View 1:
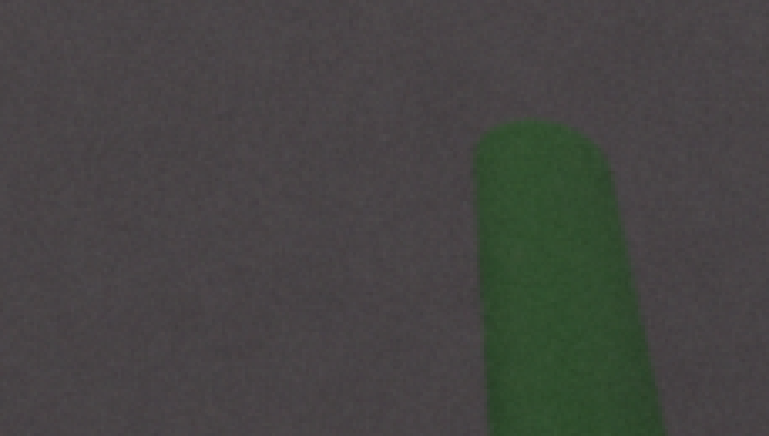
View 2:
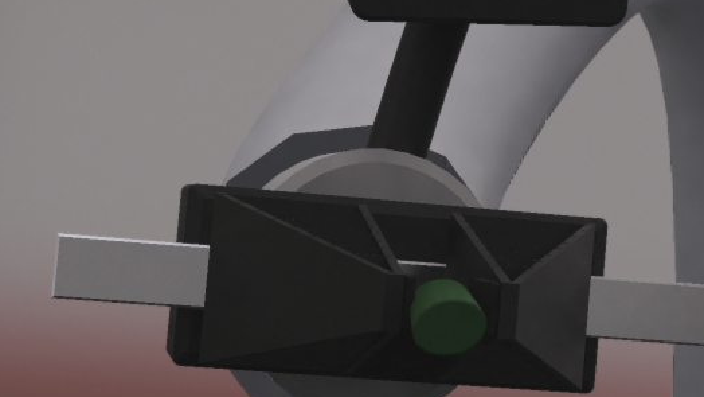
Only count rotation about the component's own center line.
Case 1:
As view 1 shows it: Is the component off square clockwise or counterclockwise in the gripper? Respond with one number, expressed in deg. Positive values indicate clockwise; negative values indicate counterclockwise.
17
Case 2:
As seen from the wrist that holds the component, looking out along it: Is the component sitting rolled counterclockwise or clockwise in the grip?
clockwise
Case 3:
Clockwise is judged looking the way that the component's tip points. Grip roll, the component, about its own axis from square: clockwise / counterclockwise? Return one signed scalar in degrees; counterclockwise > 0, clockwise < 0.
-17
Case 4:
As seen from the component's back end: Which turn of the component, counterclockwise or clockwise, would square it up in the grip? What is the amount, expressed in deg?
counterclockwise, 17 deg
